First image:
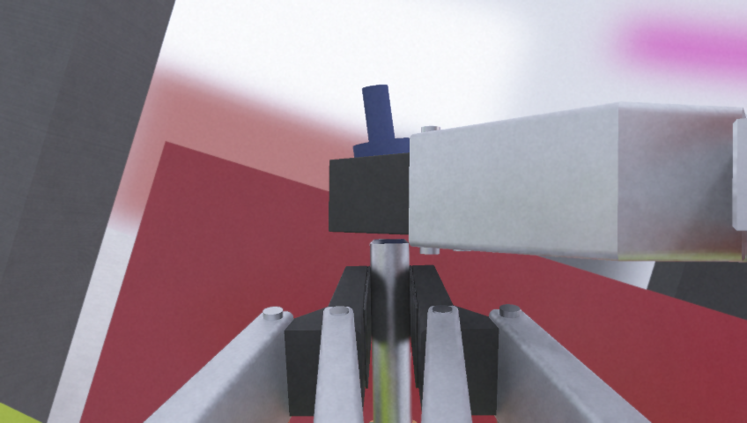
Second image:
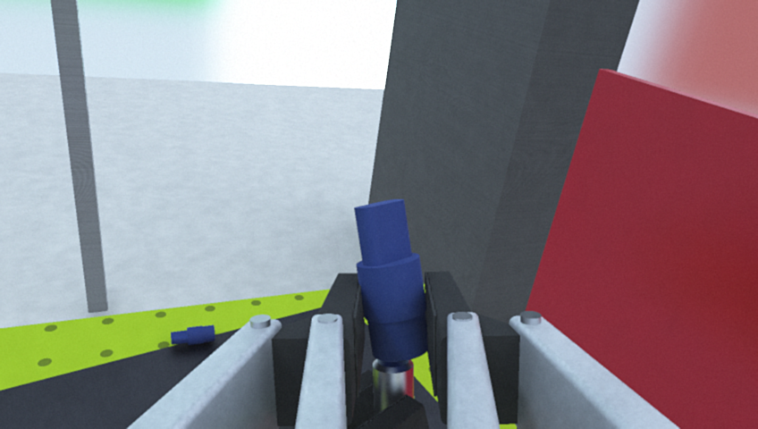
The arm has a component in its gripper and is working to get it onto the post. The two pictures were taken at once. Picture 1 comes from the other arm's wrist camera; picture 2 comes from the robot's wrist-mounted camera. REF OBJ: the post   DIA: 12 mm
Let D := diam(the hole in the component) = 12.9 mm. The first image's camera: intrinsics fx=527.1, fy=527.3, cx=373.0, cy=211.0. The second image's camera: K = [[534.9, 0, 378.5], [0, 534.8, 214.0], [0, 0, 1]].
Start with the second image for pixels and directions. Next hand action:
Tilt the component's back end 7 deg right and 3 deg to the near side, pivoting on its leading end. Move the component 2 mm left. Then guide it straight on.
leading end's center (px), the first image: (393, 229)
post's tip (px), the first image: (389, 239)
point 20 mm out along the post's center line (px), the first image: (387, 173)
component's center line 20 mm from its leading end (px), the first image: (385, 165)
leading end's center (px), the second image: (401, 350)
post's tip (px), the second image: (393, 360)
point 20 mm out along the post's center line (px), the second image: (391, 294)
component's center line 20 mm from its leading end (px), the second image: (391, 283)
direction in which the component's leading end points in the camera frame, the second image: [0.15, 0.98, 0.11]
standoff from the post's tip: 3 mm
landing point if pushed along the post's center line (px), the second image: (401, 359)
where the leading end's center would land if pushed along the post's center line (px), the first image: (393, 238)
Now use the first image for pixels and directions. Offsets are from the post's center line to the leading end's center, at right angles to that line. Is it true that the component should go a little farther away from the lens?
No
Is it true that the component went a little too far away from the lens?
Yes
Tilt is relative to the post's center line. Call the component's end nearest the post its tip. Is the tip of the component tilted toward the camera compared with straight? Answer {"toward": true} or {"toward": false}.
{"toward": false}
